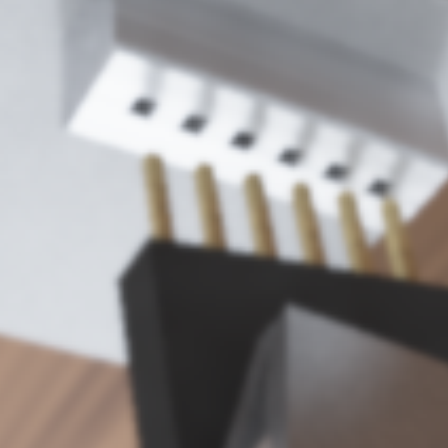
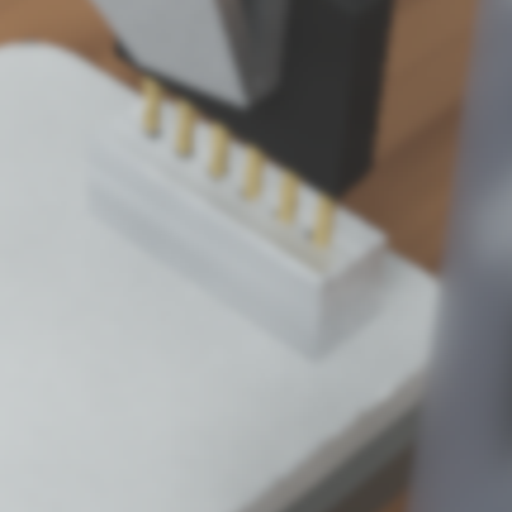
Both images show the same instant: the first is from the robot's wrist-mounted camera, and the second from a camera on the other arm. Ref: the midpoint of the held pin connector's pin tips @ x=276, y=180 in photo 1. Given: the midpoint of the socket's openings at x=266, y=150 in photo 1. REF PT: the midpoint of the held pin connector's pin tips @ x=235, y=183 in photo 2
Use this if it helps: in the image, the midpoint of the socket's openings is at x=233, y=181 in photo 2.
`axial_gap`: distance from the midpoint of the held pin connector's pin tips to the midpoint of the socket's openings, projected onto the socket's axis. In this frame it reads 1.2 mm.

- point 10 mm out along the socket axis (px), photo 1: x=282, y=273
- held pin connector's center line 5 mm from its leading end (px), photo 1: x=289, y=245
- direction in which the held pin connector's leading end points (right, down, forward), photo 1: [-0.17, -0.87, 0.46]
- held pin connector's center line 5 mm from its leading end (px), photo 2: x=239, y=138
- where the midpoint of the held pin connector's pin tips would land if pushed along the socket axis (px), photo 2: x=234, y=195
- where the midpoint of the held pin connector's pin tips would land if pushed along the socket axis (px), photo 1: x=274, y=167
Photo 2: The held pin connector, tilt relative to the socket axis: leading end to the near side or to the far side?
far side
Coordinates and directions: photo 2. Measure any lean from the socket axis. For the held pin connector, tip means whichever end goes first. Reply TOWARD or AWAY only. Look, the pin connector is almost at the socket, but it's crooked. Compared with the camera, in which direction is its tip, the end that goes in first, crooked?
AWAY
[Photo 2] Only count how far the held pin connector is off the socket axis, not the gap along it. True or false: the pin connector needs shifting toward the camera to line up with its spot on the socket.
False
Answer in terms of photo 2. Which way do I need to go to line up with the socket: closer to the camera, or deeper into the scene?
Deeper into the scene.
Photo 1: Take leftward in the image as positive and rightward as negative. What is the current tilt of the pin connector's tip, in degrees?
3°
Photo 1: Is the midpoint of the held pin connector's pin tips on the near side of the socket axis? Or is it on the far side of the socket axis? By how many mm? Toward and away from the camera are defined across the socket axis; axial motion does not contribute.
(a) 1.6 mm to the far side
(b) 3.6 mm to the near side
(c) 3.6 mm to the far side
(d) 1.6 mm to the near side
a
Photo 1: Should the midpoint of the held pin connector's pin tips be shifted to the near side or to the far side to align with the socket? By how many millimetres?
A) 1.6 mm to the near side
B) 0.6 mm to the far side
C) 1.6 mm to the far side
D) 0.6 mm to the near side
A
